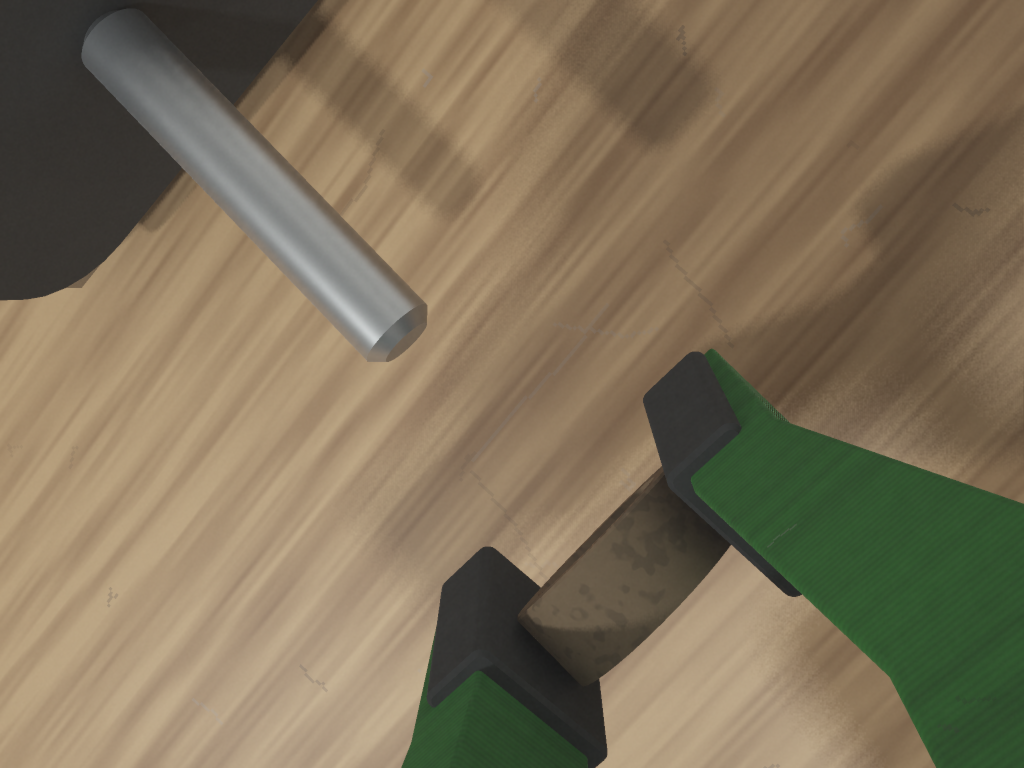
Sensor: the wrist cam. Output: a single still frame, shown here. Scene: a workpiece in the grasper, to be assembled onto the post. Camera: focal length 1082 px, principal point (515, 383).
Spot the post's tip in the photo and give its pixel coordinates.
(406, 342)

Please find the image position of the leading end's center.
(595, 536)

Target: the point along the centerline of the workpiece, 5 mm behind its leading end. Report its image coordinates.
(629, 569)

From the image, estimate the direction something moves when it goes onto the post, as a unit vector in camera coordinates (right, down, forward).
[-0.69, -0.71, 0.11]

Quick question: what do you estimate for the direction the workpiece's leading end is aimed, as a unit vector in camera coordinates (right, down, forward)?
[-0.71, -0.70, 0.11]

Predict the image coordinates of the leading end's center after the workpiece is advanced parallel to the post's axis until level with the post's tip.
(408, 341)

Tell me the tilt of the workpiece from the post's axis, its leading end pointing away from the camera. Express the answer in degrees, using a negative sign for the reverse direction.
0.3

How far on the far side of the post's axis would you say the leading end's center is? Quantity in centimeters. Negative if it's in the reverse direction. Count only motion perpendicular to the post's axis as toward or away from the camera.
0.06

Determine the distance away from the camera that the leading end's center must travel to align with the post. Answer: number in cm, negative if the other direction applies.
-0.06

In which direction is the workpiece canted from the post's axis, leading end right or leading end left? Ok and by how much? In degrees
left, 1.2°

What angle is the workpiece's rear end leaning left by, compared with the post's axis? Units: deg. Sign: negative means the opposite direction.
-1.2

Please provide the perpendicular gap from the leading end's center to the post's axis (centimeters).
0.06 cm
